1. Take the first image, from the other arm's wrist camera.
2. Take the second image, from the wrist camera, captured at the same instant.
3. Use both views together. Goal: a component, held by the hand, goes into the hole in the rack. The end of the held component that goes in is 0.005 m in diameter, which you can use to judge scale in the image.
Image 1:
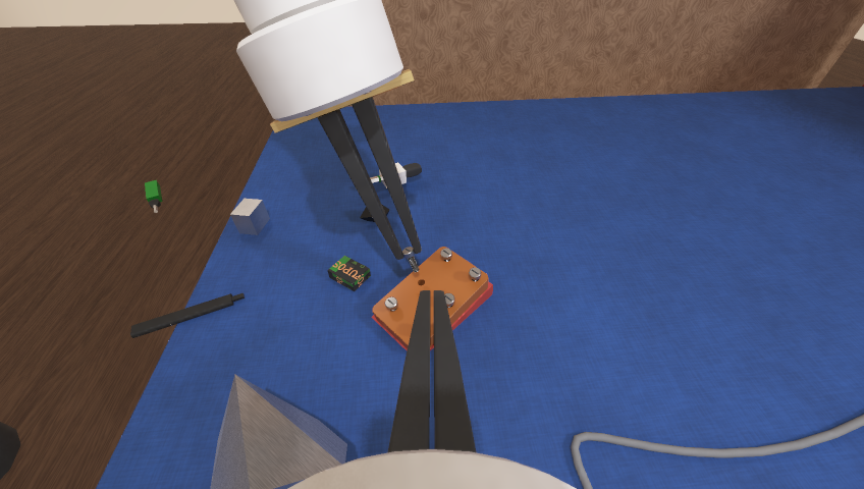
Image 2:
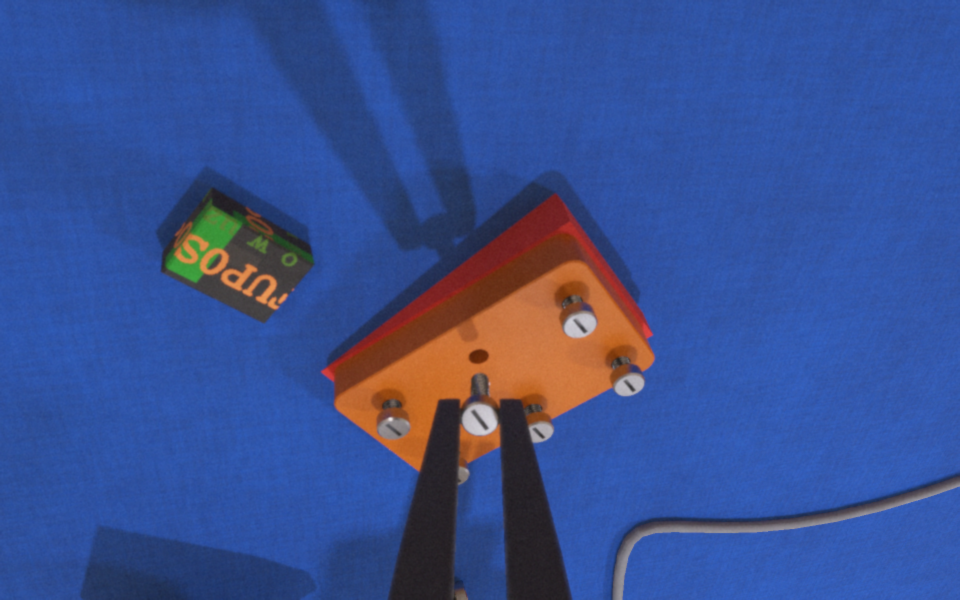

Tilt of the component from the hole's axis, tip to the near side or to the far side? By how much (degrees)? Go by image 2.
far side, 20°

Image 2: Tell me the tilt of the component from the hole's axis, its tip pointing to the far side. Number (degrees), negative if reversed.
+20

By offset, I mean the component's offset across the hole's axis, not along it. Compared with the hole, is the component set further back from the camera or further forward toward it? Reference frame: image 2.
Further forward

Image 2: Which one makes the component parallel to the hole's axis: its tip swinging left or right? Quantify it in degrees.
left, 5°

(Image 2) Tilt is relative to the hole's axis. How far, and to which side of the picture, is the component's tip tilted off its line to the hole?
5° to the right
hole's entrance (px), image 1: [421, 282]
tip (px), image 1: [416, 270]
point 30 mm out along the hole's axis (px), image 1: [415, 260]
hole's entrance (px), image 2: [478, 356]
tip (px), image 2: [480, 380]
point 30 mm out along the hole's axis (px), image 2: [495, 440]
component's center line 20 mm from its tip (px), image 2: [480, 419]
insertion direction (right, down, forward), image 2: [-0.14, -0.65, 0.75]
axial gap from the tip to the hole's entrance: 12 mm
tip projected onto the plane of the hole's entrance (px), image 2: [473, 348]
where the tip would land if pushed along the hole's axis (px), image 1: [418, 279]
